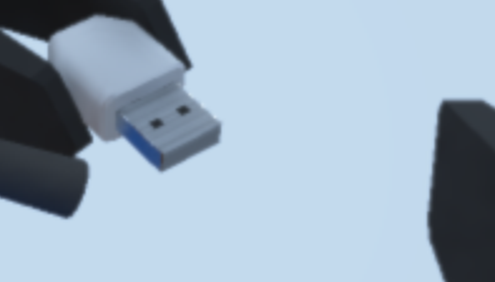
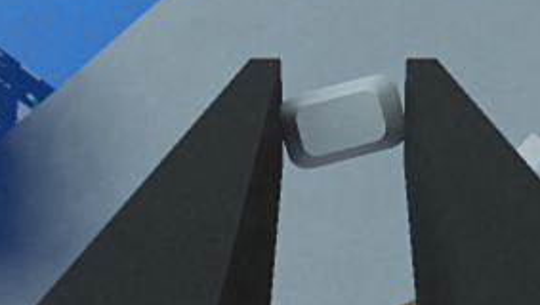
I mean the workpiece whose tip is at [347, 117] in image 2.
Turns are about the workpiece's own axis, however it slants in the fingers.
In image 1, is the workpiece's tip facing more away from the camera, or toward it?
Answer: toward

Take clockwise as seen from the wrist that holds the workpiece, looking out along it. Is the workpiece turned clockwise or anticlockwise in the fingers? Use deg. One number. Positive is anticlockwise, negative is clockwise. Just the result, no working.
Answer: 15

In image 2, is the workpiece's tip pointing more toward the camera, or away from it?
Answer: away
